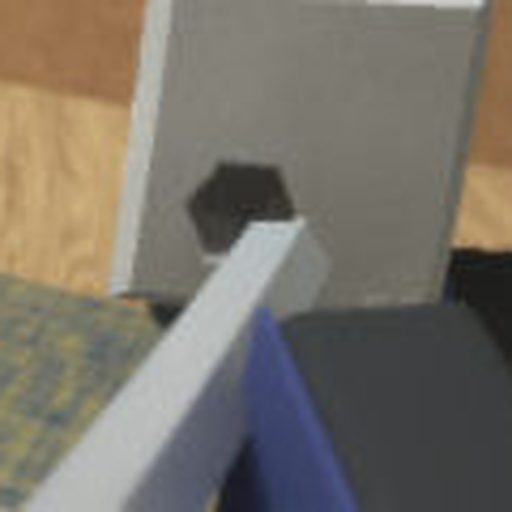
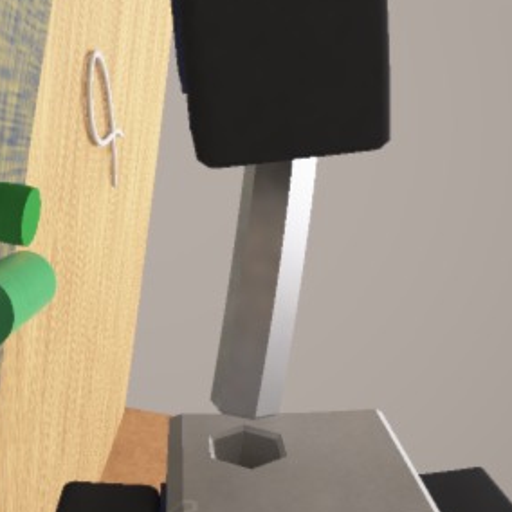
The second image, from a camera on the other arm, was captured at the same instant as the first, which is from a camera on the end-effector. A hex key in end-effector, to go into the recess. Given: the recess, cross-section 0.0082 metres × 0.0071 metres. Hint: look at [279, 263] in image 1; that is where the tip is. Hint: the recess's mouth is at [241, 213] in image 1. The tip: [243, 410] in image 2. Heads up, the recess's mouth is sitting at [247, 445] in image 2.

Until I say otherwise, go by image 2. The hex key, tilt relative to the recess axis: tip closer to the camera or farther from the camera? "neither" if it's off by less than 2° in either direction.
Closer

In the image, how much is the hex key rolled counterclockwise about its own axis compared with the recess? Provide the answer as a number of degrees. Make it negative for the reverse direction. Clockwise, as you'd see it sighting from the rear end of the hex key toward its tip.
+10

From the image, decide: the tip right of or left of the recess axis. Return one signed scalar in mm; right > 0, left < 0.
-1

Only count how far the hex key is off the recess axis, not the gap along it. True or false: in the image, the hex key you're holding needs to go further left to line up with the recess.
False

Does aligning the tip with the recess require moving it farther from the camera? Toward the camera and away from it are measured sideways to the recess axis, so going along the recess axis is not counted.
Yes
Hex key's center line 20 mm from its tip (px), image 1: [225, 351]
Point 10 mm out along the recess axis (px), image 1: [245, 267]
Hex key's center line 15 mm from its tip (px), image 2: [266, 267]
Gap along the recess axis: 6 mm
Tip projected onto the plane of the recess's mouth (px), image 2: [238, 459]
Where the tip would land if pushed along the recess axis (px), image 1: [275, 231]
